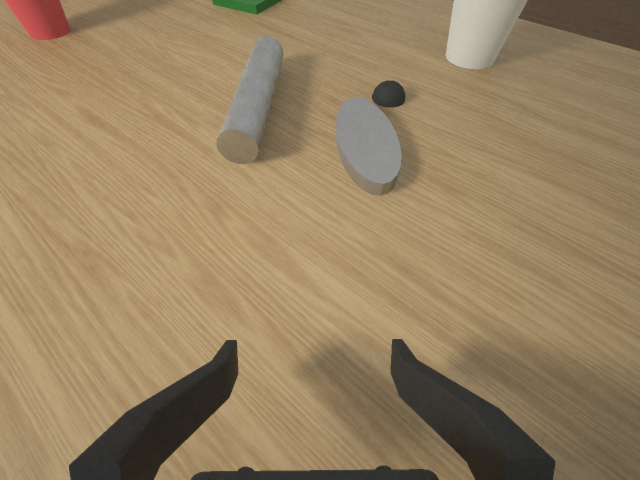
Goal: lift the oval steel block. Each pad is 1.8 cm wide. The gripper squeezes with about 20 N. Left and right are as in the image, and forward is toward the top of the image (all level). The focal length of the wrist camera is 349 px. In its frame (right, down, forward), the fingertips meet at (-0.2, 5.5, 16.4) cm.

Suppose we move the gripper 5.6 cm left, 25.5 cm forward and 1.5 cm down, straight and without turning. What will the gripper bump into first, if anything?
The solid steel rod
